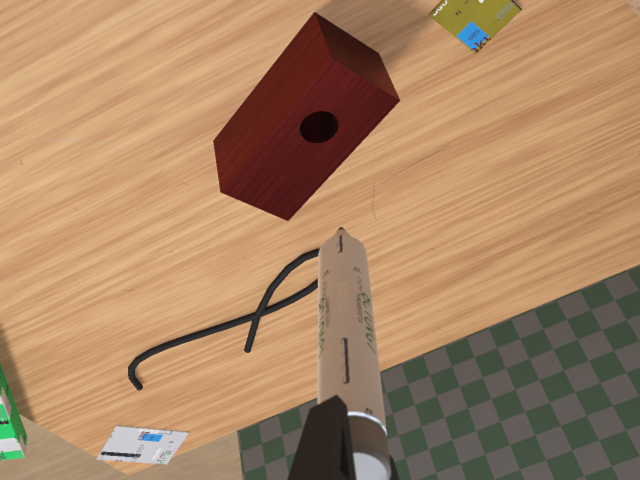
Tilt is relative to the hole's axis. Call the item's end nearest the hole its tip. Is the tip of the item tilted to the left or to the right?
The tip is tilted to the right.
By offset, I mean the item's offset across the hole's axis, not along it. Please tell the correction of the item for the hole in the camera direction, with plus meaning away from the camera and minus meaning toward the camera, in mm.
+11.6 mm
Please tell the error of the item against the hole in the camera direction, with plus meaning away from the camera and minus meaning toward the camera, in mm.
-11.6 mm
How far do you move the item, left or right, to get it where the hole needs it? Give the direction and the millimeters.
3.3 mm right
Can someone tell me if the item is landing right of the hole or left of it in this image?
It's landing left of it.
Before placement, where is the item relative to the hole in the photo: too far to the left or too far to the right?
It's too far to the left.
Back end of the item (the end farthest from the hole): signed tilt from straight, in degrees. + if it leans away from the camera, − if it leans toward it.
-19.7°
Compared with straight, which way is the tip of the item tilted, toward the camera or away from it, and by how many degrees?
Away from the camera, 19.7°
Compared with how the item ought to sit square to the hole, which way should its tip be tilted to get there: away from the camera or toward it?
Toward it
